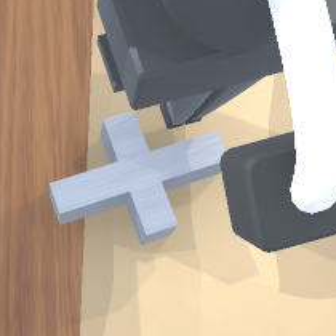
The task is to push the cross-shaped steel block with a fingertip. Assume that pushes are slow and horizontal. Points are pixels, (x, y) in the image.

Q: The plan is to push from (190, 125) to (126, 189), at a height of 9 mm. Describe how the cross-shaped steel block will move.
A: It slides along with almost no turn.
